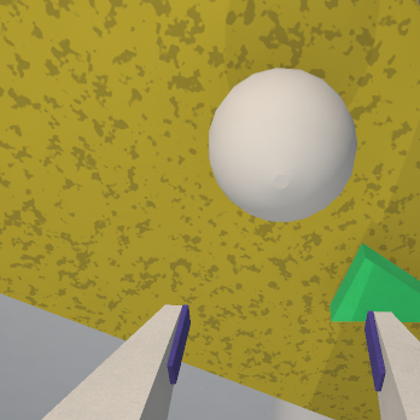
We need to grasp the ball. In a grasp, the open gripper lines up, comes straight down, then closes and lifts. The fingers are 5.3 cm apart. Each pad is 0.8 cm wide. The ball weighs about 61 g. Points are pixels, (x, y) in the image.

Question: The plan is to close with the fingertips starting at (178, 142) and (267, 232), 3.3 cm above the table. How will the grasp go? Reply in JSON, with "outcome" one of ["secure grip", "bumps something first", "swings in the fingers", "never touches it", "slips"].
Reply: {"outcome": "slips"}
